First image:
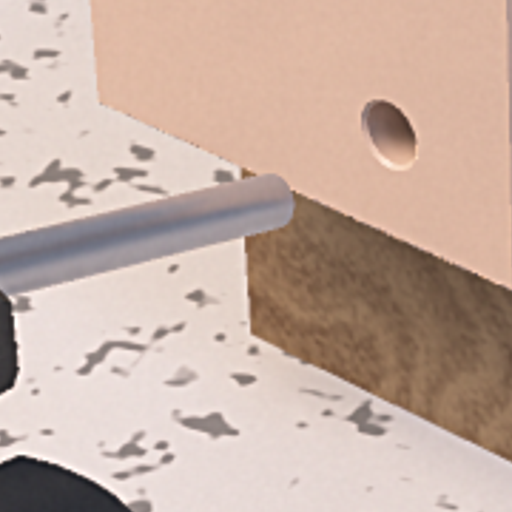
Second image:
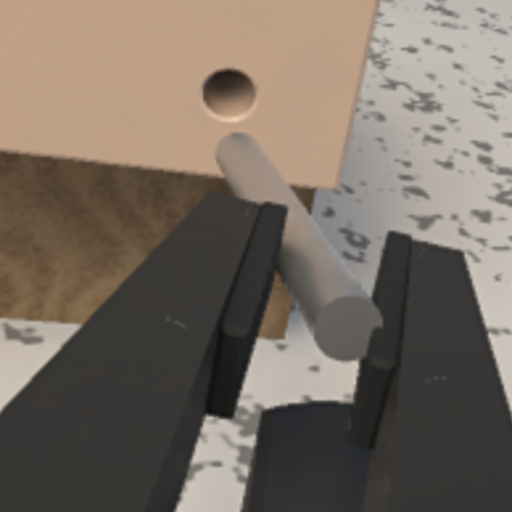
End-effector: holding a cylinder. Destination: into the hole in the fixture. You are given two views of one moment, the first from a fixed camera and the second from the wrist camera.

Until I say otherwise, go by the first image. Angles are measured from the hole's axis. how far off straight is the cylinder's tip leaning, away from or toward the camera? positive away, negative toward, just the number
+11°
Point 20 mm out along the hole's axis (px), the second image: (240, 169)
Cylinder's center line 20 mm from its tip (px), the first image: (125, 237)
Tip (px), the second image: (238, 154)
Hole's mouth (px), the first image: (389, 135)
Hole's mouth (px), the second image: (229, 95)
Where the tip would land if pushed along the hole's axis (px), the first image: (389, 135)
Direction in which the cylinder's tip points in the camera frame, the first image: [0.61, -0.15, 0.77]
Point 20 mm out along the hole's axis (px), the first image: (243, 216)

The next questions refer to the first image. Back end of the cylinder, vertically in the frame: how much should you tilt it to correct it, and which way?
10°, down
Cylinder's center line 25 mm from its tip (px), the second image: (273, 209)
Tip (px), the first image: (272, 200)
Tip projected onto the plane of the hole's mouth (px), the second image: (229, 95)
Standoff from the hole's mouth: 16.1 mm
